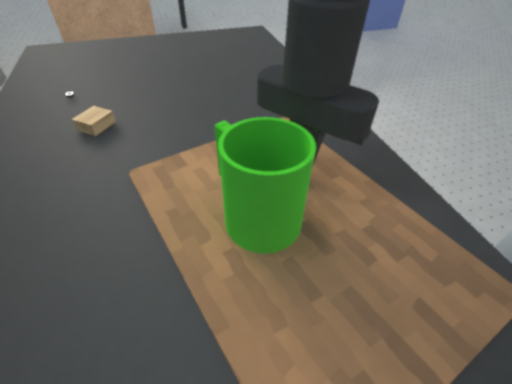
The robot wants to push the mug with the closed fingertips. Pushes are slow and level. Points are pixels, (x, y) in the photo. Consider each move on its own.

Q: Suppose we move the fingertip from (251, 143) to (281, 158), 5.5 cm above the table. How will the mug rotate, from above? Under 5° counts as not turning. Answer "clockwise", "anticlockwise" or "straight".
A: clockwise

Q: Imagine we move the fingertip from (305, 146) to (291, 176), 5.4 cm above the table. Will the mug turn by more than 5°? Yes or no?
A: Yes
